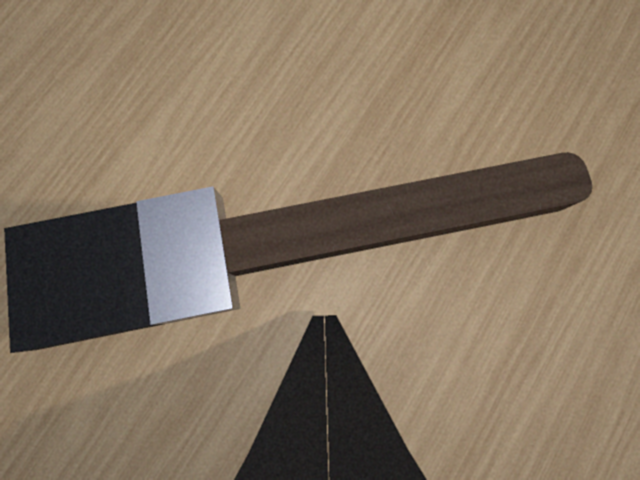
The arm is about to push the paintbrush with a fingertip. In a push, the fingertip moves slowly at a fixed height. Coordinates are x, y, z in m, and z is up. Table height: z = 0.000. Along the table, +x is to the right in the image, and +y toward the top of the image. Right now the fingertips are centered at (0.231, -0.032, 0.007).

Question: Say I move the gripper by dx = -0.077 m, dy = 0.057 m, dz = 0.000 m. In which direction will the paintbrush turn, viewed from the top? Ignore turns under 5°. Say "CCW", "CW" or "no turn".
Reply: CW

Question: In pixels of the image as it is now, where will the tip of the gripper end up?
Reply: (106, 170)

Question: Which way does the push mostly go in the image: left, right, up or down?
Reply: left

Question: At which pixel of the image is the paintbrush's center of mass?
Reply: (251, 244)
